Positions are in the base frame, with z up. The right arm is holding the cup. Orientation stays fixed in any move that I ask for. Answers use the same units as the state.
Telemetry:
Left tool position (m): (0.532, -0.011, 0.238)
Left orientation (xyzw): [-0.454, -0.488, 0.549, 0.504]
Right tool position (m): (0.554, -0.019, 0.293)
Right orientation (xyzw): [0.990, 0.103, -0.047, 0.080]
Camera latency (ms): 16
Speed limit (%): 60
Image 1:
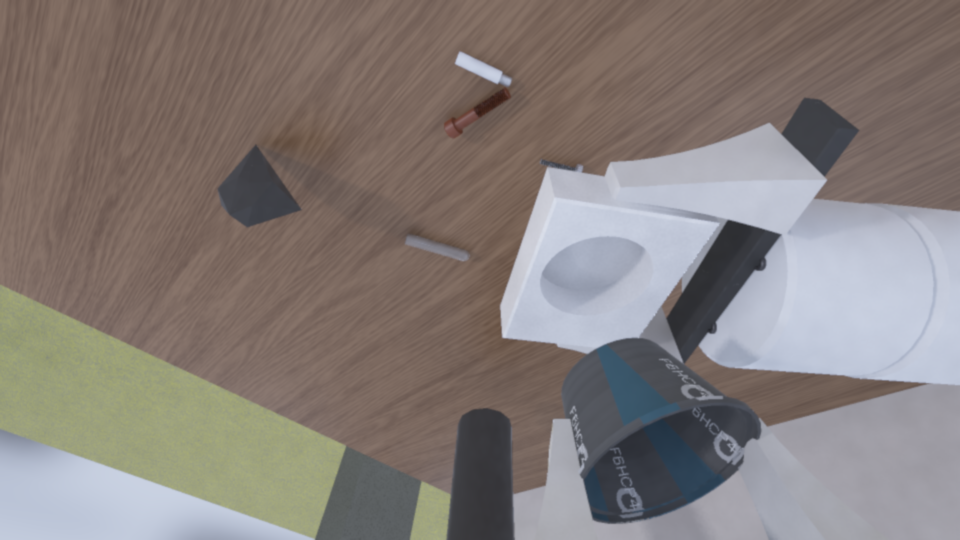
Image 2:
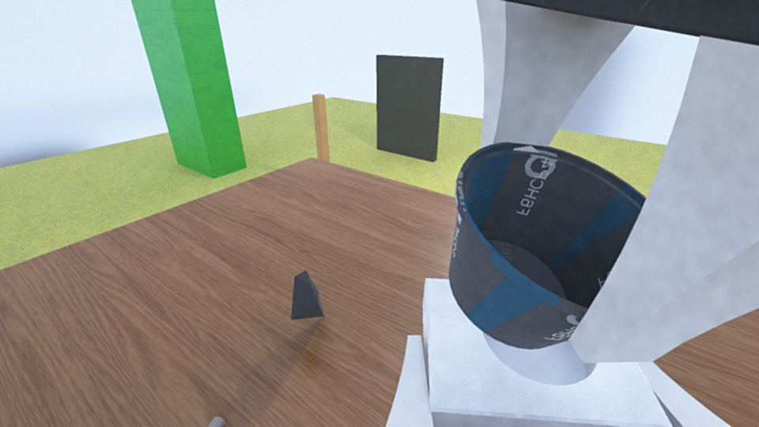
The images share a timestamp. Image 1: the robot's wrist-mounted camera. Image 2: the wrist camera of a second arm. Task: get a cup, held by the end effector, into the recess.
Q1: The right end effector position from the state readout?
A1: (0.554, -0.019, 0.293)

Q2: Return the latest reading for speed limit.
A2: 60%
